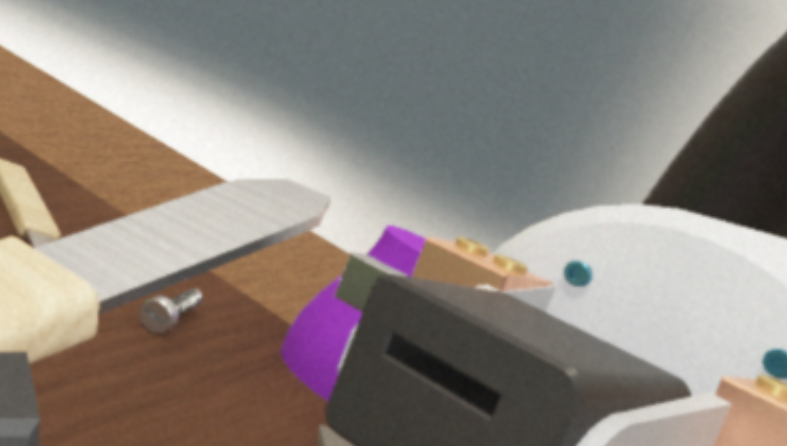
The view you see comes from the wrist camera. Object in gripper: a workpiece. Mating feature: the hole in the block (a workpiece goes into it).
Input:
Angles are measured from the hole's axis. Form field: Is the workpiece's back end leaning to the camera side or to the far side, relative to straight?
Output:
The back end leans 3° to the far side.
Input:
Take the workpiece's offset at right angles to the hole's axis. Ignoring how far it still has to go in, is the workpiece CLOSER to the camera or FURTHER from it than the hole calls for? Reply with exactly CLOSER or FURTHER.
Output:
FURTHER
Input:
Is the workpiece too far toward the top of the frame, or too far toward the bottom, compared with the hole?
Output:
Too far toward the top
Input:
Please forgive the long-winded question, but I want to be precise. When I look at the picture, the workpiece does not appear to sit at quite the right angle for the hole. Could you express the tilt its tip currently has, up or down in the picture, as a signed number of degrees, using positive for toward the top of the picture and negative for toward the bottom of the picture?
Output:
+22°
